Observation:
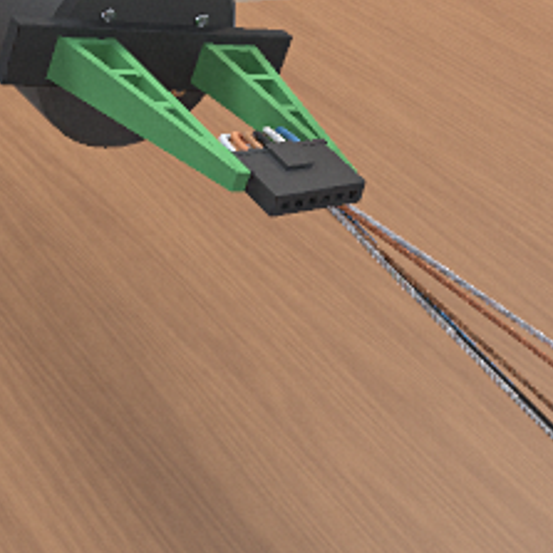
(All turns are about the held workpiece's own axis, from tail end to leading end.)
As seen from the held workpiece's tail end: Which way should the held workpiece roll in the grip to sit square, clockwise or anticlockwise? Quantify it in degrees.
10 degrees anticlockwise
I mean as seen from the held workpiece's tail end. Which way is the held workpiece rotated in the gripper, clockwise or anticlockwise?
clockwise
